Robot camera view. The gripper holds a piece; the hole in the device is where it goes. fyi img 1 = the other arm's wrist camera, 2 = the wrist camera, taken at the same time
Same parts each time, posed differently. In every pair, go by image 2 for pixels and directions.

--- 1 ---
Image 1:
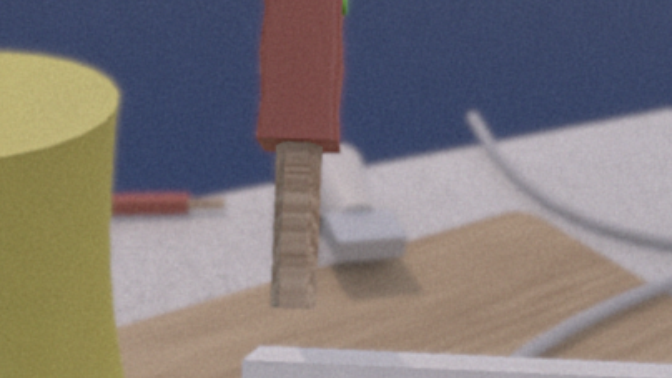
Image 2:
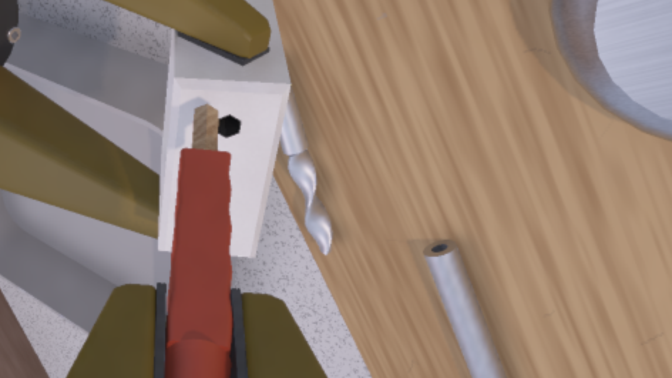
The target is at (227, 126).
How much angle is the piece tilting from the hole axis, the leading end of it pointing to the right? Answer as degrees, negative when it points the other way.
+3
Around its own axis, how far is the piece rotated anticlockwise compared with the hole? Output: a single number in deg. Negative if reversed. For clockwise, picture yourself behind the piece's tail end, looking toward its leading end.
0
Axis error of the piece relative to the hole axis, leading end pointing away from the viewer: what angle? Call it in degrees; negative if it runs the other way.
+1
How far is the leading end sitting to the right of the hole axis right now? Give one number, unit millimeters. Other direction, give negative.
-3.6
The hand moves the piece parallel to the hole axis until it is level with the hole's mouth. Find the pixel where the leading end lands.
(205, 102)

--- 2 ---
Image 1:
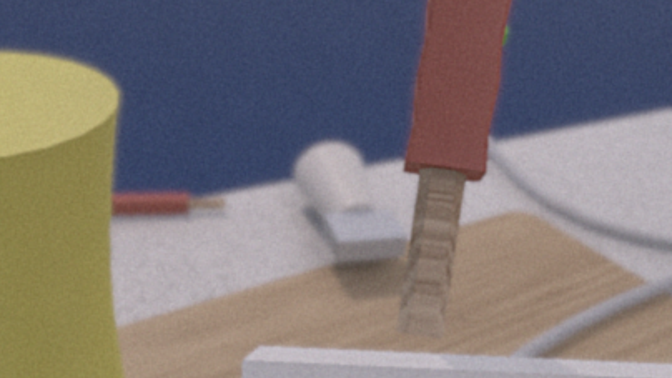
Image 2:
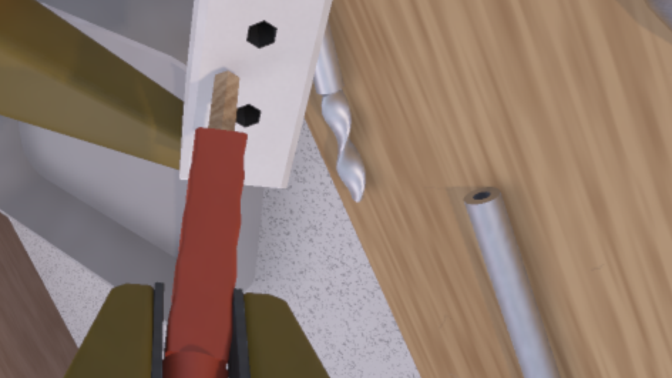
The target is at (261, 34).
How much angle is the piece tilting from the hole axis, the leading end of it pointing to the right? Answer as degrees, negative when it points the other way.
+4
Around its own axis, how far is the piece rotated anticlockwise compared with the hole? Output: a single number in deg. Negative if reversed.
0
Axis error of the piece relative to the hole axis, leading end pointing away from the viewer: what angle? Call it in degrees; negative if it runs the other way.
-5
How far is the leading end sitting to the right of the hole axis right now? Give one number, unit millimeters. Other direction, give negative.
-5.7
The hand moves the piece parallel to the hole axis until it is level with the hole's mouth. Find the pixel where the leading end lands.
(226, 75)

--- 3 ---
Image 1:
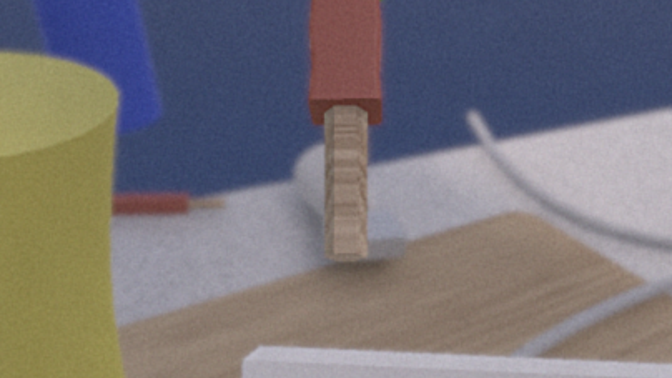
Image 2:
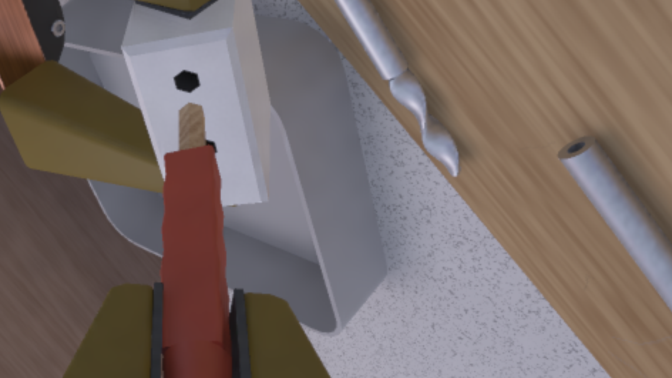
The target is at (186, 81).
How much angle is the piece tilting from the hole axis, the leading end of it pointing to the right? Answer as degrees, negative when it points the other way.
-5
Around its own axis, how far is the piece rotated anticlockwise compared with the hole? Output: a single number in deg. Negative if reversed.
0
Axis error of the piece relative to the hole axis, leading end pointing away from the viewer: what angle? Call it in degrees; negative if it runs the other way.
+5
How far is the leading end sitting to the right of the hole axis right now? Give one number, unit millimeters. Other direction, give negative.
+1.6
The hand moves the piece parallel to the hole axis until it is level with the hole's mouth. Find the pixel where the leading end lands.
(196, 80)

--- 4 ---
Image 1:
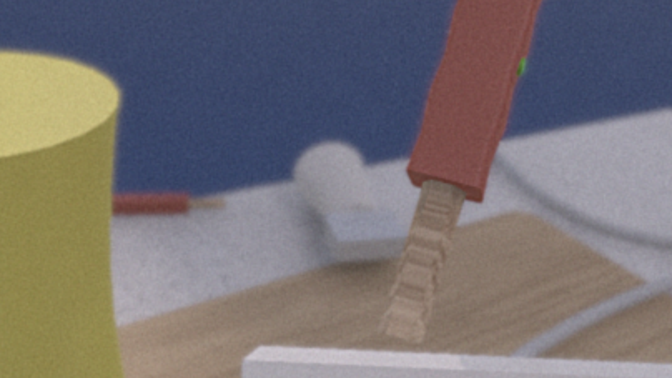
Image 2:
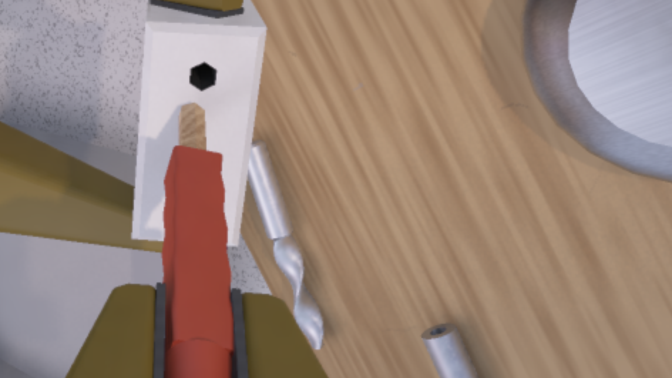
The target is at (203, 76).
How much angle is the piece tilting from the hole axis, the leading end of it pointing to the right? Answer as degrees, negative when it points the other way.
+3
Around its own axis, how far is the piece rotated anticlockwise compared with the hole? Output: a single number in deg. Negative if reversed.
-9
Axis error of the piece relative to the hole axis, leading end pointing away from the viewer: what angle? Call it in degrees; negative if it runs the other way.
-14
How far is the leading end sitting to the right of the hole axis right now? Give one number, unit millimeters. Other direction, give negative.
-2.7
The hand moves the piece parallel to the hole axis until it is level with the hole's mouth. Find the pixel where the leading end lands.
(191, 110)
